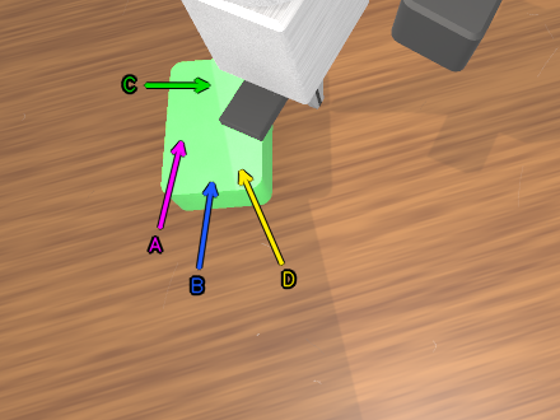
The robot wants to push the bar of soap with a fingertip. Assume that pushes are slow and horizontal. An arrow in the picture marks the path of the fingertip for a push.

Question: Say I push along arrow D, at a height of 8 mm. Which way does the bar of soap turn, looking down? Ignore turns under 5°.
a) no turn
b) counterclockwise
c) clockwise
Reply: a
